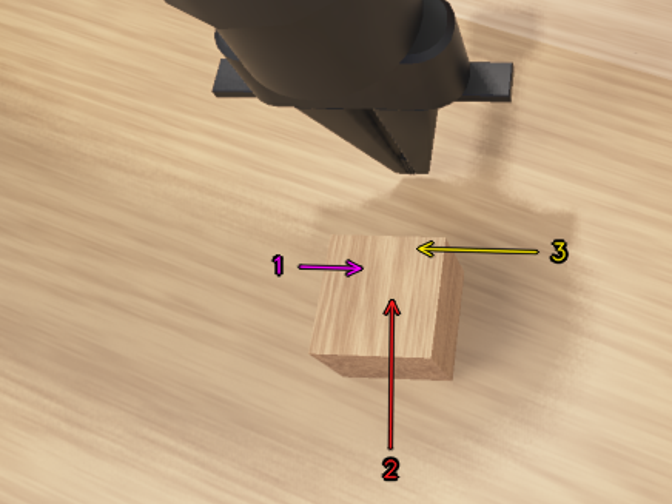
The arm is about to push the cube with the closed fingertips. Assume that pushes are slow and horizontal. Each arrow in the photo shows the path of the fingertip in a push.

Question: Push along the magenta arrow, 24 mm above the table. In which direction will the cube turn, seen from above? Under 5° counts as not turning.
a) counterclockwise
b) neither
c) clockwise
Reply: c
